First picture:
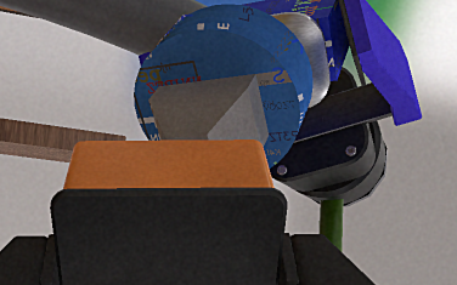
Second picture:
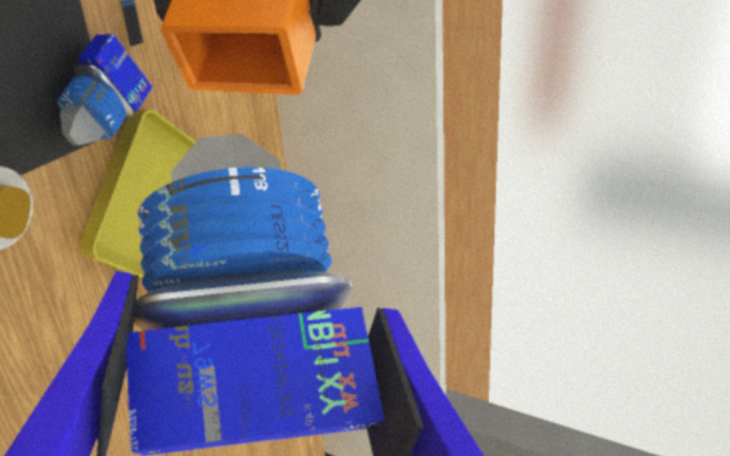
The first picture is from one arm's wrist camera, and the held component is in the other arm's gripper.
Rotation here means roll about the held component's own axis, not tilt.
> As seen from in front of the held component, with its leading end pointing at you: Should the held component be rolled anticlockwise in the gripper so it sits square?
yes
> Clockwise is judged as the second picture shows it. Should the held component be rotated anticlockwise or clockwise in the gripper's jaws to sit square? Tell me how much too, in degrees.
clockwise, 7°
